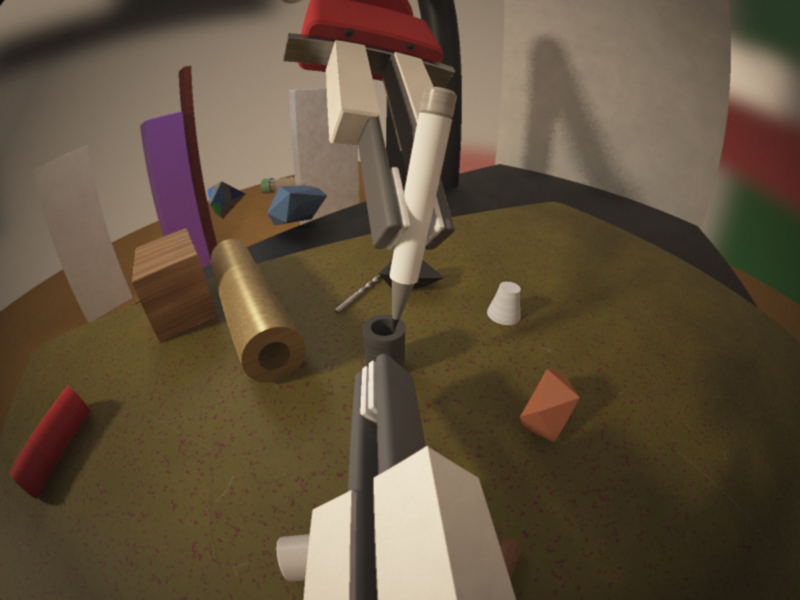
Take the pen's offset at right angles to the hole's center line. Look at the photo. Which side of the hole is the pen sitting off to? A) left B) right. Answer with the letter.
B

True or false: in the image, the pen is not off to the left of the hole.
True

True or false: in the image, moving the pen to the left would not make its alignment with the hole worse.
True

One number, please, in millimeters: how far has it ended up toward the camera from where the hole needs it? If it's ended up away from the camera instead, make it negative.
+8.2 mm

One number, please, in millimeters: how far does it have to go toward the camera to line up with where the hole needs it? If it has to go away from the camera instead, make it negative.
-8.2 mm

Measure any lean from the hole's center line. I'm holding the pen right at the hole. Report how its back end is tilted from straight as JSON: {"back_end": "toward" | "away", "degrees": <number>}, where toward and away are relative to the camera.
{"back_end": "away", "degrees": 4}

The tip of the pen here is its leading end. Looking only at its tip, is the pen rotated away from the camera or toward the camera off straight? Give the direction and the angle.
Toward the camera, 4°

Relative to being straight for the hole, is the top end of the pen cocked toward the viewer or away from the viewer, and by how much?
Away from the viewer, 4°

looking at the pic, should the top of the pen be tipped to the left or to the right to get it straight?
left

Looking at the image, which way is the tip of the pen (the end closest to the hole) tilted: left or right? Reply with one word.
left

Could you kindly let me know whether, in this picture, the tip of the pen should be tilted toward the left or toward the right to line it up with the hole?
The tip should be tilted toward the right.
